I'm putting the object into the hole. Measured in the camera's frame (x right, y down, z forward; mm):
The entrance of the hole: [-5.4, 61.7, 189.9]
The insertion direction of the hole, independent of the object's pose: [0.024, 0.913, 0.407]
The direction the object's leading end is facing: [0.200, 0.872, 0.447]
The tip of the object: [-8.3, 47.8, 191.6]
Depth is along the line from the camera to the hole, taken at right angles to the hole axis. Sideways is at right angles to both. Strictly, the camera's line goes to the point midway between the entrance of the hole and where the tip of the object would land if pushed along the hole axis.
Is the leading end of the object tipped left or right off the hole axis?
right
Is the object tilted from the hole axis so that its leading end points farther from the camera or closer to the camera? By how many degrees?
farther, 2 degrees
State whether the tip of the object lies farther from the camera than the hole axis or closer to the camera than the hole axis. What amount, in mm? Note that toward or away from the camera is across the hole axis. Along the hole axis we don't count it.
farther, 7.3 mm
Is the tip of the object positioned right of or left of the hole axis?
left
